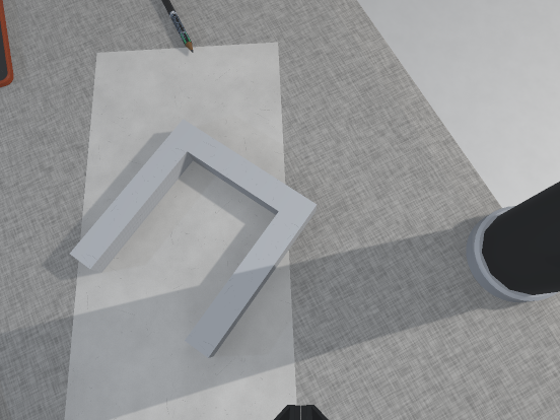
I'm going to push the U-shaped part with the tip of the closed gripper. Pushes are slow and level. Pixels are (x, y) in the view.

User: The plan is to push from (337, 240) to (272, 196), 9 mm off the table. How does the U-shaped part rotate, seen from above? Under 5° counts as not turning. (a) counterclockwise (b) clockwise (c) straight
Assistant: a
